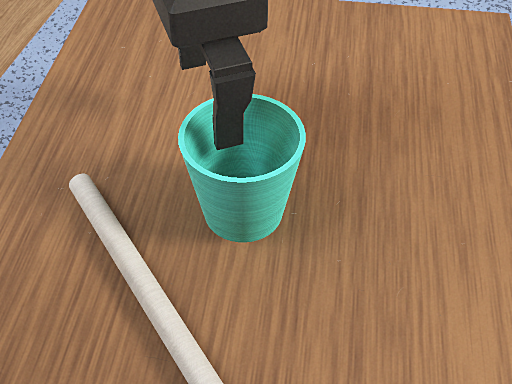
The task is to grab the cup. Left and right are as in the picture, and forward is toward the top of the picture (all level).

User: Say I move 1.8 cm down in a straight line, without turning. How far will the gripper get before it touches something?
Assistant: All the way
